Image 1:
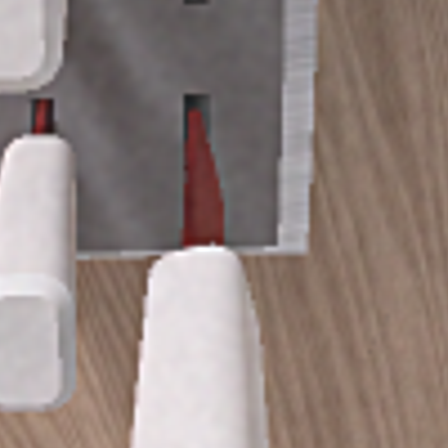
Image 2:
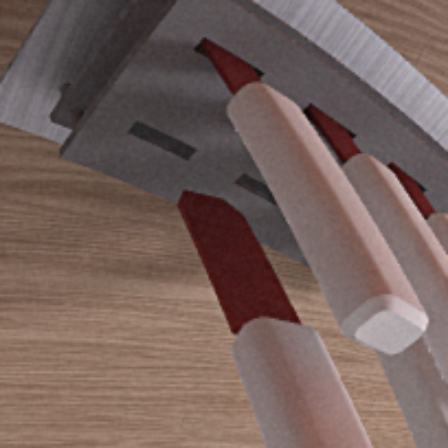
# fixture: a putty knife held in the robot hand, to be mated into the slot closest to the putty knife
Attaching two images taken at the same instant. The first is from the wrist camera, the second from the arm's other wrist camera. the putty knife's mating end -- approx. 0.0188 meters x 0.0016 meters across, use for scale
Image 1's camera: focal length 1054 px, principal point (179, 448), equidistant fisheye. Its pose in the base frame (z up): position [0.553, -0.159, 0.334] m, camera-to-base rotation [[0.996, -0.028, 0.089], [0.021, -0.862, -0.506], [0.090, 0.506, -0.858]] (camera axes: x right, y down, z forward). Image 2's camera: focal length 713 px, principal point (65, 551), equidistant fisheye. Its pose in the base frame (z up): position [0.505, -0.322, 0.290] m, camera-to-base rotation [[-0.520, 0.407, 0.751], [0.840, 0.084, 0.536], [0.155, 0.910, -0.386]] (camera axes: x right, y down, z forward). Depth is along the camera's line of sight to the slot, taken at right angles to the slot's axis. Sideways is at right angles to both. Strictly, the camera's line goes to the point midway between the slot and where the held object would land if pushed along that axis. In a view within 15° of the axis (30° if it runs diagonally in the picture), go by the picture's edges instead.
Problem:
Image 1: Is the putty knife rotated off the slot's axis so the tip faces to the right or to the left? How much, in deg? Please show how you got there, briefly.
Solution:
Tip at (206, 141)
50 mm back along its center line: (205, 265)
If it were straight, that would be at (246, 225)
The difference has a component of 39.8 px to the left
At about 6.93 px/mm, that's 39.8 / 6.93 = 5.7 mm
Its rear end leans asin(5.7 / 50) = 7° that way, so its tip points to the right
=> Right, 7°
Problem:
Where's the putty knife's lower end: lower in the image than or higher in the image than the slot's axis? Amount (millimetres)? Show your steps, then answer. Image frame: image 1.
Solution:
Tip at (206, 141), slot at (195, 144)
Gap along the axis ≈ 22.9 mm
Pushed straight in, it lands at (193, 115)
Its miss has a component of 29.5 px toward the top of the picture
Scale that way ≈ 4.63 px/mm
Offset = 29.5 / 4.63 = 6.4 mm
=> Higher, 6.4 mm
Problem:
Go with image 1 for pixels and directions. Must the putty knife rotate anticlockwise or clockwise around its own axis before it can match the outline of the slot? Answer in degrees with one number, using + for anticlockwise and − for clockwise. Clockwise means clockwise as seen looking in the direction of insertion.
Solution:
-15
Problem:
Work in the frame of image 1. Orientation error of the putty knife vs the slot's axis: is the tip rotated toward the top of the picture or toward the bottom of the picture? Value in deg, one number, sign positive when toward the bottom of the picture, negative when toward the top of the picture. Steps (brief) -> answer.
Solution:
Tip at (206, 141)
50 mm back along its center line: (205, 265)
If it were straight, that would be at (246, 225)
The difference has a component of 40.8 px toward the bottom of the picture
At about 6.55 px/mm, that's 40.8 / 6.55 = 6.2 mm
Its rear end leans asin(6.2 / 50) = 7° that way, so its tip points toward the top of the picture
=> -7
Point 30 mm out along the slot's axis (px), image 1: (213, 184)
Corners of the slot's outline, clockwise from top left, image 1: (184, 93), (207, 93), (207, 194), (184, 195)
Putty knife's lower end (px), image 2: (203, 195)
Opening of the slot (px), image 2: (163, 140)
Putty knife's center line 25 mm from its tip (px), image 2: (228, 244)
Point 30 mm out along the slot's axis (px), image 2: (191, 204)
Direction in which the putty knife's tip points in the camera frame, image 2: [-0.10, -0.84, 0.53]
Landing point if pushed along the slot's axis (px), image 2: (181, 148)
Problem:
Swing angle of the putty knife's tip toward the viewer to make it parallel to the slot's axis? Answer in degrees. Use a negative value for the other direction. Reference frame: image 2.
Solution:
10
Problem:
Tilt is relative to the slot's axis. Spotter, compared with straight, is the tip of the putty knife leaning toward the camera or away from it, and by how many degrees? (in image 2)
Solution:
Away from the camera, 10°
